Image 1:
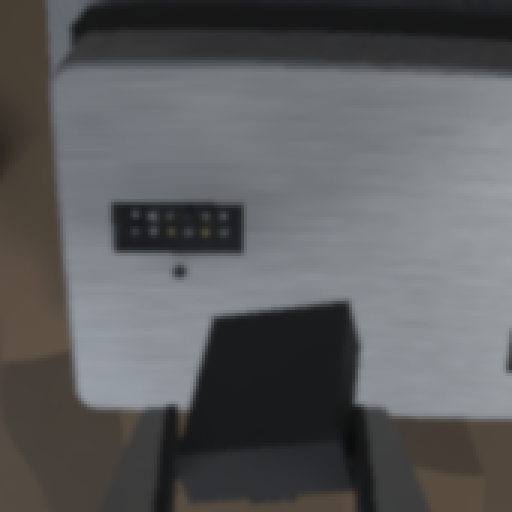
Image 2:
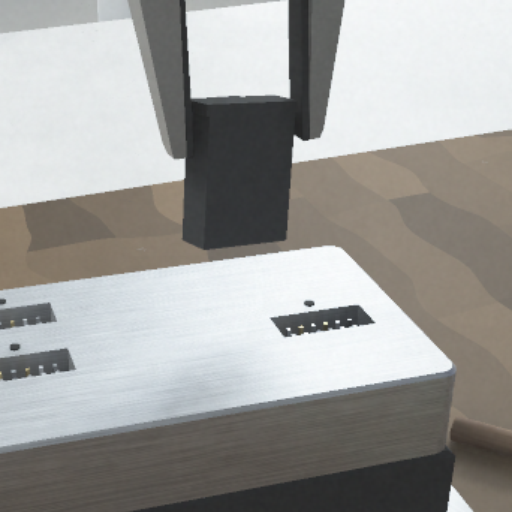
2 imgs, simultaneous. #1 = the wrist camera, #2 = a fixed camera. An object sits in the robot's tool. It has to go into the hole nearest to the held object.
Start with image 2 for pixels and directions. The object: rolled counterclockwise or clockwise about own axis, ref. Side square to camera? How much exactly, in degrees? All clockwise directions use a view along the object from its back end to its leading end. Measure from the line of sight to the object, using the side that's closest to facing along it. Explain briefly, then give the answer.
Across its leading end, its midline runs from [192, 245] to [274, 236]
Square to the camera, that would run from [185, 238] to [283, 243]
So it's rolled about 34° counterclockwise
Final answer: counterclockwise, 34°
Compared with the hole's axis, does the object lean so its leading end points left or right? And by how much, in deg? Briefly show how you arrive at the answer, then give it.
Leading end at [234, 241]
20 mm back along its center line: [240, 131]
If it were straight, that would be at [236, 136]
The difference has a component of 2.9 px right
At about 5.68 px/mm, that's 2.9 / 5.68 = 0.5 mm
Its back end leans asin(0.5 / 20) = 1° that way, so its leading end points left
Final answer: left, 1°
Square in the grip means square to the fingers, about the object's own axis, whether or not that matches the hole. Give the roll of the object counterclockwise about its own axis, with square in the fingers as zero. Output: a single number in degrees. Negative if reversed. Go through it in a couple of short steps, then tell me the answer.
Across its leading end, its midline runs from [192, 245] to [274, 236]
Square in the fingers, that would run from [187, 242] to [280, 239]
So it's rolled about 14° counterclockwise
Final answer: 14
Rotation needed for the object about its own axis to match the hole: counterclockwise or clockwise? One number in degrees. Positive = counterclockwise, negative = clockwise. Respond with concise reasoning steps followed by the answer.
Across its leading end, its midline runs from [192, 245] to [274, 236]
Matched to the hole, that would run from [187, 242] to [280, 239]
So it's rolled about 14° counterclockwise
Final answer: -14
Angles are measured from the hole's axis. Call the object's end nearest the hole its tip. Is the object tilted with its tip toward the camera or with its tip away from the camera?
It's tilted 11° with its tip toward the camera.
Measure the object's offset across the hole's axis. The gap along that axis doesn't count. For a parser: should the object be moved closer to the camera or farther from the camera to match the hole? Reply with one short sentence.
It should be moved closer to the camera.
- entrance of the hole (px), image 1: [177, 228]
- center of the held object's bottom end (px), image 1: [287, 329]
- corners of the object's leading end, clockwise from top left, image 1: [212, 315], [349, 298], [361, 344], [228, 359]
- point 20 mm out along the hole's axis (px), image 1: [161, 295]
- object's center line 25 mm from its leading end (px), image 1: [261, 470]
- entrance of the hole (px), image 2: [322, 320]
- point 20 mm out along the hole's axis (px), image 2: [329, 223]
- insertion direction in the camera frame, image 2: [0.01, 0.85, 0.52]
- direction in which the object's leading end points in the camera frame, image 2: [-0.04, 0.94, 0.35]
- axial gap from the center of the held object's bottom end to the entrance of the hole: 15.5 mm
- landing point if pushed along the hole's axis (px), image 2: [233, 314]
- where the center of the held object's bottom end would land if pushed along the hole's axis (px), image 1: [289, 275]
